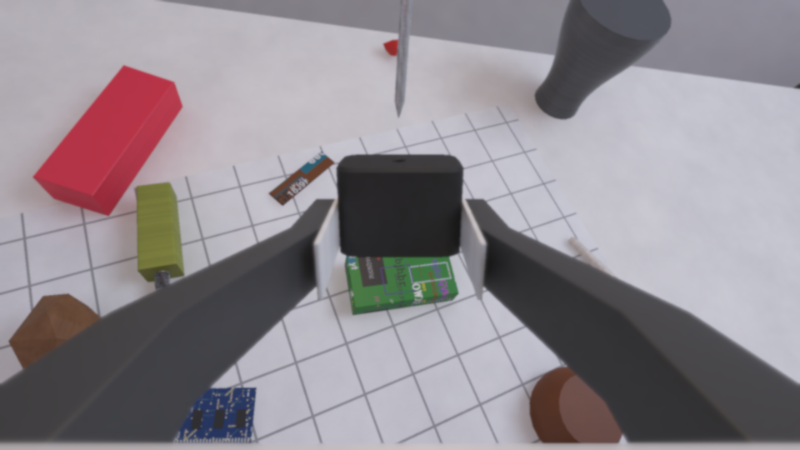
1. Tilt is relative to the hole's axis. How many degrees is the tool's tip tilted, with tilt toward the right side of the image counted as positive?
-4°
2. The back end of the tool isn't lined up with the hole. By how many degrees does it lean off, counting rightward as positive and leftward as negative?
+4°
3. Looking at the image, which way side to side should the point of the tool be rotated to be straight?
Right
